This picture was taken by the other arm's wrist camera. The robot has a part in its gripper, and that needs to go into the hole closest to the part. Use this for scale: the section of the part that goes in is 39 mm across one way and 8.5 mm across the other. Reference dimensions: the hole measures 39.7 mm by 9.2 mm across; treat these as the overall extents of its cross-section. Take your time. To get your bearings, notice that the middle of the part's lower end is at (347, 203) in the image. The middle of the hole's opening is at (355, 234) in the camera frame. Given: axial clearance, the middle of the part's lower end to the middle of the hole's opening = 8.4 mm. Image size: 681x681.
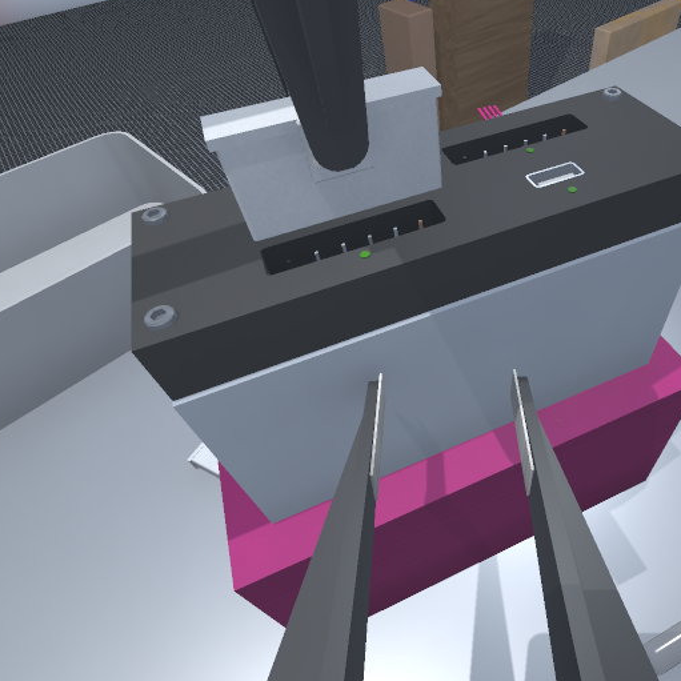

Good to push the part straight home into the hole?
Yes. It's lined up and straight, so guide it straight in.
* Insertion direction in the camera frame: [0.05, 0.68, 0.74]
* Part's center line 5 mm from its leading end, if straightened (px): (342, 182)
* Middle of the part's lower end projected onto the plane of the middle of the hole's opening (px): (355, 234)
